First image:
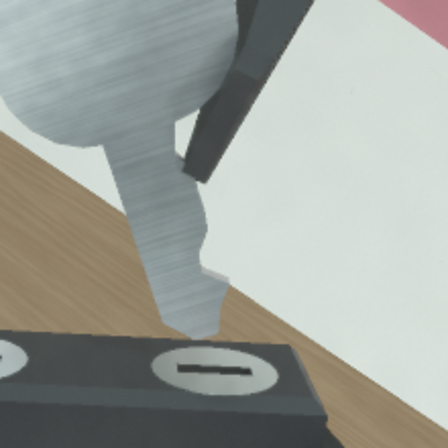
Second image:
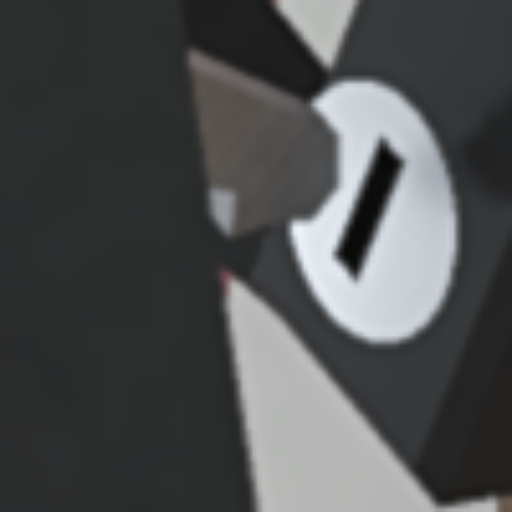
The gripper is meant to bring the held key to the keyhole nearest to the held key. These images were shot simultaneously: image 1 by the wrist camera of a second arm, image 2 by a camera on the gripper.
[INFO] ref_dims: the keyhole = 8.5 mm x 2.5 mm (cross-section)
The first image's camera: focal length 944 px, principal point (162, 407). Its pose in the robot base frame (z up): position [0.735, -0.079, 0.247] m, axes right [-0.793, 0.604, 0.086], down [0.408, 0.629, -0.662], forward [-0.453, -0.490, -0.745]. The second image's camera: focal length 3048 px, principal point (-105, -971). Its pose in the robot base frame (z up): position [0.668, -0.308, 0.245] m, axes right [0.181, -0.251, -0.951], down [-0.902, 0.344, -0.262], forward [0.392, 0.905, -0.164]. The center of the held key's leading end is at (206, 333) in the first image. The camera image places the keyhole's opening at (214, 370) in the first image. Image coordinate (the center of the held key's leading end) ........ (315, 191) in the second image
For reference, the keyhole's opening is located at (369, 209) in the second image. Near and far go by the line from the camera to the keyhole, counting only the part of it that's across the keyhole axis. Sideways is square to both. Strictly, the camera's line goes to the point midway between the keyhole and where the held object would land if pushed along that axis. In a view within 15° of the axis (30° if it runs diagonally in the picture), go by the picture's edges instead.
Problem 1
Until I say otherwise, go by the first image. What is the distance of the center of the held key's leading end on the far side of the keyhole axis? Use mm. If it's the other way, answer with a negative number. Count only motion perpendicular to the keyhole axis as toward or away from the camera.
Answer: -1

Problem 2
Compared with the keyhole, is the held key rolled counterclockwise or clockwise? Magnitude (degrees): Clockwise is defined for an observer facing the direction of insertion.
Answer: Clockwise, 2.5°

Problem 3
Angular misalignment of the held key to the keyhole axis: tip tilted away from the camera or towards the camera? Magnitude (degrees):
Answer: Away, 3.7°

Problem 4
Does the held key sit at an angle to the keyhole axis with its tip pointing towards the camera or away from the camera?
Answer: Away

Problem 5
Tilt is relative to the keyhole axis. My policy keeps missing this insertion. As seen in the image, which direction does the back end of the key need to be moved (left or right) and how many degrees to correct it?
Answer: Right, 21.5 degrees

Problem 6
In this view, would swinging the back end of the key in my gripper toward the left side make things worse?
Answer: Yes

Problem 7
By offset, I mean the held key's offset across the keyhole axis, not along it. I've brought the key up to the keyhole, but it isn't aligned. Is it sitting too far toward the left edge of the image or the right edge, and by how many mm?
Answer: The left edge, 1 mm

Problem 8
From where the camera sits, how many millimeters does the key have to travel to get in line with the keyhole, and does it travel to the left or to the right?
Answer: 1 mm, to the right

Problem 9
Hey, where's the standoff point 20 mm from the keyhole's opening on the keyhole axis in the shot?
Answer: (232, 191)

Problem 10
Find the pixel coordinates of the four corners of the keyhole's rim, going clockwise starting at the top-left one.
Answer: (176, 364), (250, 367), (253, 376), (177, 372)

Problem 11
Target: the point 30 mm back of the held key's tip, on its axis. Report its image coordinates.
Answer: (118, 58)

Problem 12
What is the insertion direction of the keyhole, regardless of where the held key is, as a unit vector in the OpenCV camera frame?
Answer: [-0.07, 0.91, 0.41]

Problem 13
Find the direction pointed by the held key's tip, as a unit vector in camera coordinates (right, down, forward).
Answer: [0.30, 0.86, 0.42]

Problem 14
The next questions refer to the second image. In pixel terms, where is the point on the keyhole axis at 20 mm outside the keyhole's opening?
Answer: (98, 236)

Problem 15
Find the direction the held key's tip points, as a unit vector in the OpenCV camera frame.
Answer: [0.66, 0.47, 0.58]

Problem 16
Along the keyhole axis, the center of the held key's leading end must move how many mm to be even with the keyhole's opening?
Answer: 4 mm

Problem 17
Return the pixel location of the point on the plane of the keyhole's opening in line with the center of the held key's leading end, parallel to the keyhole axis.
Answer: (373, 185)

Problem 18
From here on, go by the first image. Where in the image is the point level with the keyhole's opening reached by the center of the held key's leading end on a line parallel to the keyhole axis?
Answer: (203, 370)
